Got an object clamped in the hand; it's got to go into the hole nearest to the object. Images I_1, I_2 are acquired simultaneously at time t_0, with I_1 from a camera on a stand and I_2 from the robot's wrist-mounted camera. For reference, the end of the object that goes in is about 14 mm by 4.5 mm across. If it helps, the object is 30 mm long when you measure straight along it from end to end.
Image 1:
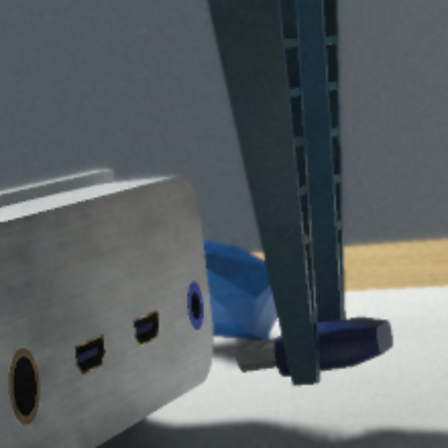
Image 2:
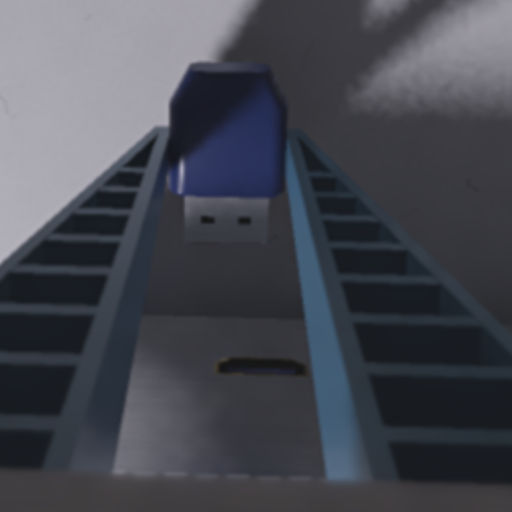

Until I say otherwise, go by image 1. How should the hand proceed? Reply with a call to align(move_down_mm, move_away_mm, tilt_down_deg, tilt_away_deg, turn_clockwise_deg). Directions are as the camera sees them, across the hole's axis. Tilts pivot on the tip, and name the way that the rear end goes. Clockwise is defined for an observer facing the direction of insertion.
align(-7.7, -7.5, 3, 0, 0)

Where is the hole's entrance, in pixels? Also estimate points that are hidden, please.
[147, 328]

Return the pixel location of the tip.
[246, 357]

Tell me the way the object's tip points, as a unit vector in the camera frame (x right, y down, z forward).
[-0.95, 0.19, 0.23]

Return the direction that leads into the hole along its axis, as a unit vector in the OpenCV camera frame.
[-0.96, 0.13, 0.24]

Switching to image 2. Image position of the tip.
[225, 238]

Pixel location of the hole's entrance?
[261, 366]

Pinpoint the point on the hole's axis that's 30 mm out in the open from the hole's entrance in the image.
[266, 193]

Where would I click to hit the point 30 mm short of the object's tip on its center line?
[229, 68]

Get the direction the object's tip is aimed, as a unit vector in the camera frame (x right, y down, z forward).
[-0.01, 0.97, 0.25]

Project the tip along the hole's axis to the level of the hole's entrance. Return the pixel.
[223, 339]

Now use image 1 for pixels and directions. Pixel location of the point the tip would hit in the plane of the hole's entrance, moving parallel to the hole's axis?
[161, 365]

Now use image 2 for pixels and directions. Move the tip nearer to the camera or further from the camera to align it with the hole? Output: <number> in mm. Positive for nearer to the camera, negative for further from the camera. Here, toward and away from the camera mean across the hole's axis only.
8.5
